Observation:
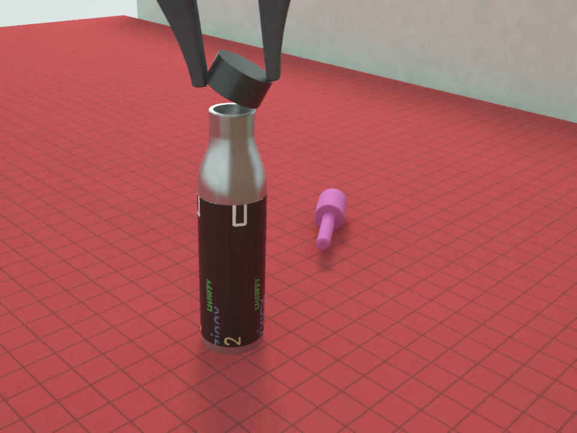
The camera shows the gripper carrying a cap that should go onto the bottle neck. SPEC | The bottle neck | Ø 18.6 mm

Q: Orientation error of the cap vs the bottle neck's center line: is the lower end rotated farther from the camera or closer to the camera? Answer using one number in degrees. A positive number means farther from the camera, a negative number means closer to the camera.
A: +3
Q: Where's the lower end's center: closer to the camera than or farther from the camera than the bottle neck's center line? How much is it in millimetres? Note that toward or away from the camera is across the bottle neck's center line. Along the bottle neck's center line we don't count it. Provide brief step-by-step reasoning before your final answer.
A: Lower end at (232, 92), bottle neck at (232, 109)
Gap along the axis ≈ 6.8 mm
Pushed straight on, it lands at (232, 109)
Its miss has a component of 0.0 px farther from the camera
Scale that way ≈ 0.71 px/mm
Offset = 0.0 / 0.71 = 0.0 mm
Answer: 0.0 mm
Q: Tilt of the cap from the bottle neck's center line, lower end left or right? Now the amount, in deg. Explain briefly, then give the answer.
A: Lower end at (232, 92)
10 mm back along its center line: (244, 70)
If it were straight, that would be at (232, 66)
The difference has a component of 11.9 px right
At about 2.59 px/mm, that's 11.9 / 2.59 = 4.6 mm
Its tail end leans asin(4.6 / 10) = 27° that way, so its lower end points left
Answer: 27° left
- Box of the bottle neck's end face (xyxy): [208, 102, 255, 116]
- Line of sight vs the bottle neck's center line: 74°
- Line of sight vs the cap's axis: 74°
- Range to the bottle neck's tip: 27.1 cm
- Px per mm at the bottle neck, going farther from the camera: 0.7
